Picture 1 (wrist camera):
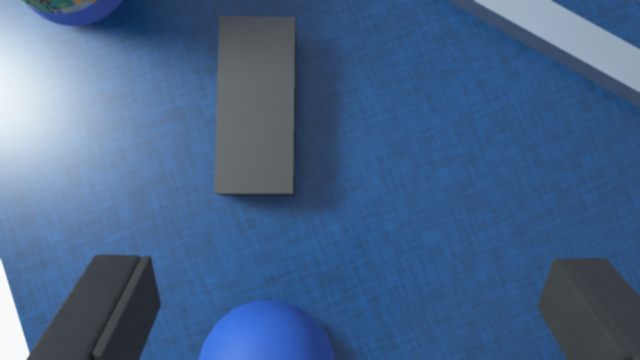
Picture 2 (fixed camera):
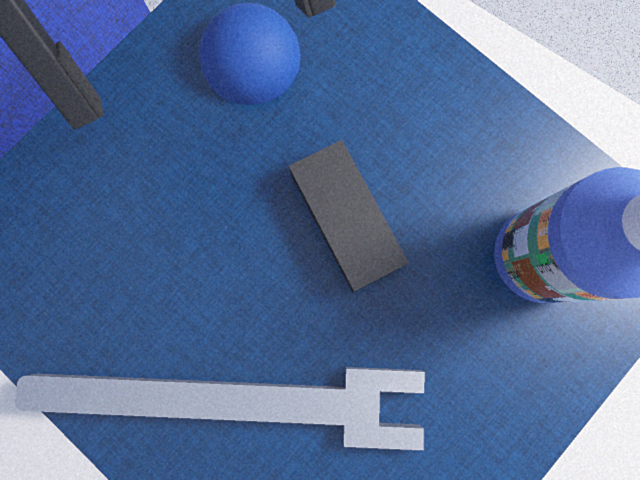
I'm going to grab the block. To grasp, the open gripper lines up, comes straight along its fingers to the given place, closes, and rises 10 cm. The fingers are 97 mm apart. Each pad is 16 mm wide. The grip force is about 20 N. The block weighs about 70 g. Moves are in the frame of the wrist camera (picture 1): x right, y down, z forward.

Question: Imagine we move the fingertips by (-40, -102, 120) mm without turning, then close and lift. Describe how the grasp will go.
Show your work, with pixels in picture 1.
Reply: Open fingertips: (161, 28) and (351, 31)
Their height above the table: 19 mm
Way in: clear.
The fingers overlap it by 9 mm from their tips.
Width at the pads: 37 mm
Once gripped, the pads press on it head-on.
Weight: about 70 g
Center of mass: (258, 108)
The pads can hold that.
Answer: It's held firmly, and lifts cleanly.
